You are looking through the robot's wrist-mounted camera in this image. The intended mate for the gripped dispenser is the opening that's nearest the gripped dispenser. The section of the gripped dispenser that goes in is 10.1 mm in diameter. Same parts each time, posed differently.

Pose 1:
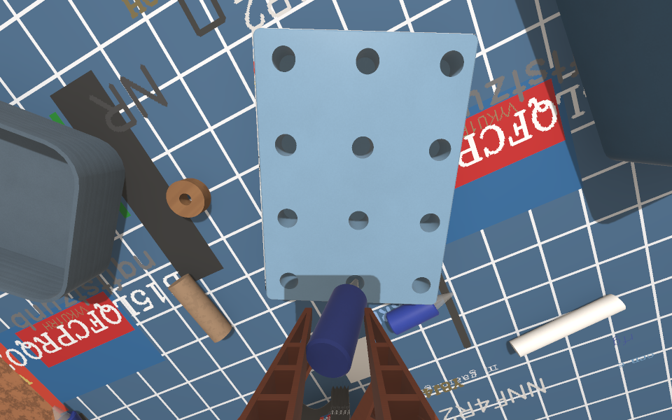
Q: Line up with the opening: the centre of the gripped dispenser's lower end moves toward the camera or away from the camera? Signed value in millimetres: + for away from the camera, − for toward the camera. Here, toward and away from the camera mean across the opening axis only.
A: 9.3
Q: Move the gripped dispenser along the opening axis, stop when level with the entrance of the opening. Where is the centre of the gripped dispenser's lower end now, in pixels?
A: (354, 269)
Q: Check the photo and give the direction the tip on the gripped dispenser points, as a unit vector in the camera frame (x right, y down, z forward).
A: [0.27, -0.30, 0.92]
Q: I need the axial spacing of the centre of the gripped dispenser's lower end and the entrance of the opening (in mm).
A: 12.2 mm

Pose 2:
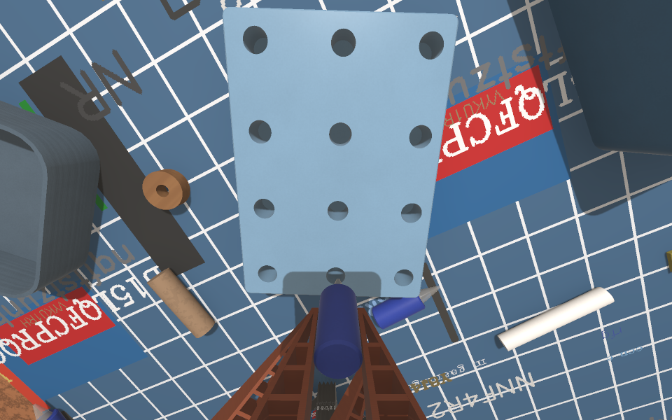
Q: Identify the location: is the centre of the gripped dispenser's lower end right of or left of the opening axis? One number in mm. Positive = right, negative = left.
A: 1.3
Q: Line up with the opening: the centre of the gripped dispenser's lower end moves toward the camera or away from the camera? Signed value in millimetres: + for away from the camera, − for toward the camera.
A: 2.5
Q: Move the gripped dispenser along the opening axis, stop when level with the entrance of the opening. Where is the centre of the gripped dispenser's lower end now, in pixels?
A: (338, 272)
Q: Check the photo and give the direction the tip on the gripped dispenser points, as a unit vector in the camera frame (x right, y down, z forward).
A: [0.01, -0.30, 0.96]
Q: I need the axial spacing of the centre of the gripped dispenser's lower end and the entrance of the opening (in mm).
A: 8.4 mm

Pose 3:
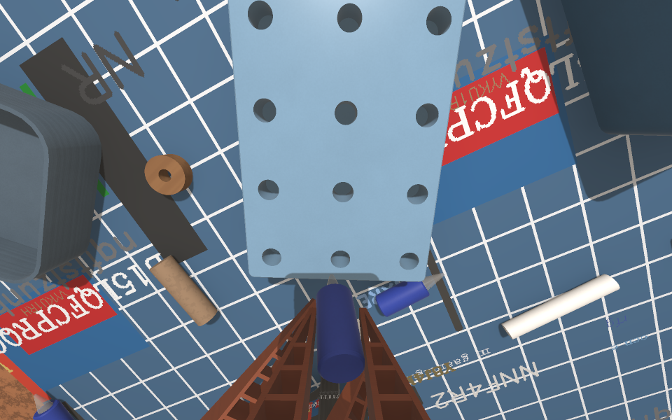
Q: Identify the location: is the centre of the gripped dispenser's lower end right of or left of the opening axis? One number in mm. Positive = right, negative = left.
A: -4.8
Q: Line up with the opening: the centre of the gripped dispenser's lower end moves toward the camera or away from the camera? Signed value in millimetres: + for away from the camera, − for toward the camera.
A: -4.3
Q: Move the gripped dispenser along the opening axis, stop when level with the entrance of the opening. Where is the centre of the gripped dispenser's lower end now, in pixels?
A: (331, 265)
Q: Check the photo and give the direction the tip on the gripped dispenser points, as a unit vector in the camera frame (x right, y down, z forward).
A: [-0.08, -0.41, 0.91]
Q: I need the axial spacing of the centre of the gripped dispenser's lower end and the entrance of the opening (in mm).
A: 10.3 mm

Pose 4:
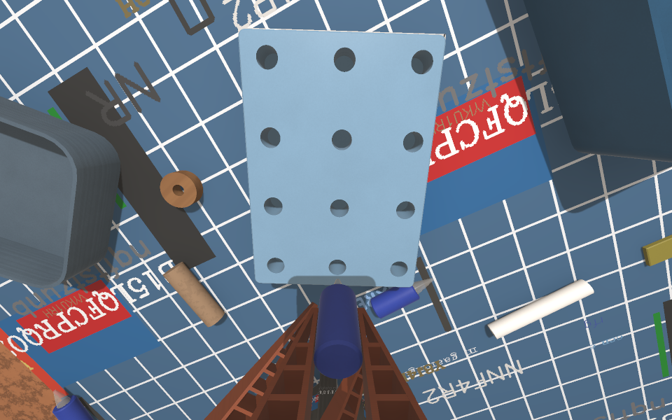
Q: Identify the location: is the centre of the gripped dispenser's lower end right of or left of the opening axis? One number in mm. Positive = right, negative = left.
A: 0.2
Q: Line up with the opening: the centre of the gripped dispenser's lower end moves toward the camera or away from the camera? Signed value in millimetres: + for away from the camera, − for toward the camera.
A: 5.9
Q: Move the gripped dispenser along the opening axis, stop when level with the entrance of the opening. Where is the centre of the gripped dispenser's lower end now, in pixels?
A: (337, 259)
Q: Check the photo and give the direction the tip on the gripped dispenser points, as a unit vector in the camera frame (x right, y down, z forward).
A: [0.01, -0.30, 0.95]
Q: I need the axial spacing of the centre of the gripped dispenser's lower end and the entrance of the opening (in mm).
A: 24.3 mm
